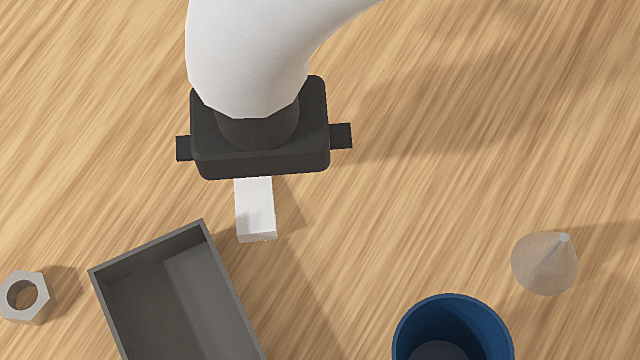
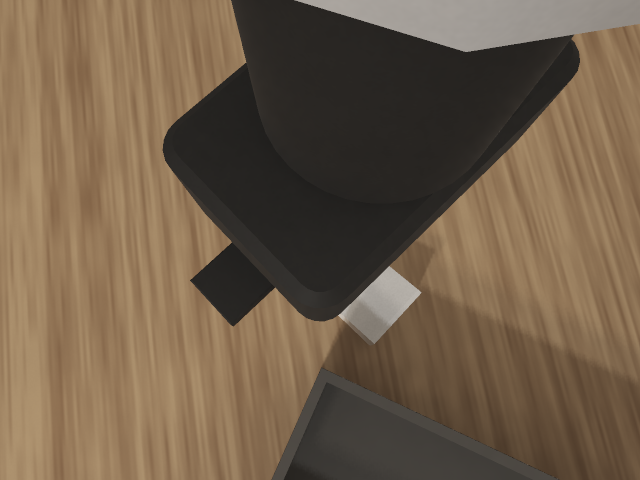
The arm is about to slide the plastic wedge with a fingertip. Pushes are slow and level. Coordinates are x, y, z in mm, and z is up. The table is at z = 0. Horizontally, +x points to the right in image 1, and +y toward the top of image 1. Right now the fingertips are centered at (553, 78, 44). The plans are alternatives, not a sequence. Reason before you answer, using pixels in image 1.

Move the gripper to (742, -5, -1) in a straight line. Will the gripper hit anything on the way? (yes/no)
Path of the gripper's tip: (269, 168) to (507, 283)
Height above the table: 44 mm to -1 mm
After 165 mm, the body of the gripper hits the solid steel cone at (550, 243).
Answer: yes

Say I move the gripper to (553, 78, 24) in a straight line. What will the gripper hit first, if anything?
Path of the gripper's tip: (269, 168) to (271, 177)
Height above the table: 44 mm to 24 mm
Nothing is in the way.
Answer: Nothing
